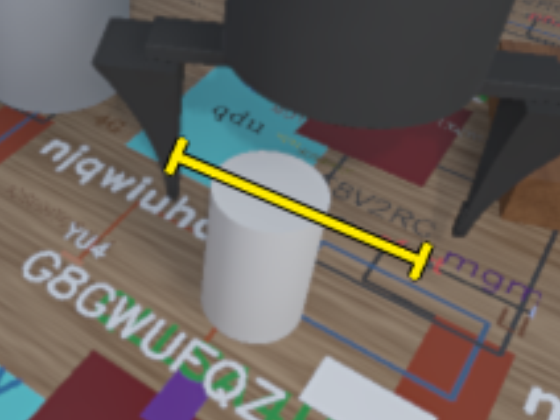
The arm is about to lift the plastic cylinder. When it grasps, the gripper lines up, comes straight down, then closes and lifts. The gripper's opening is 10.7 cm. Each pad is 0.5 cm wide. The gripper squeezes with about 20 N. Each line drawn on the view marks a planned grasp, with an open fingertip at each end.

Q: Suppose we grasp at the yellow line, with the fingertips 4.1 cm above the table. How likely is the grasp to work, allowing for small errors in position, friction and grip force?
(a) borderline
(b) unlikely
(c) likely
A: b
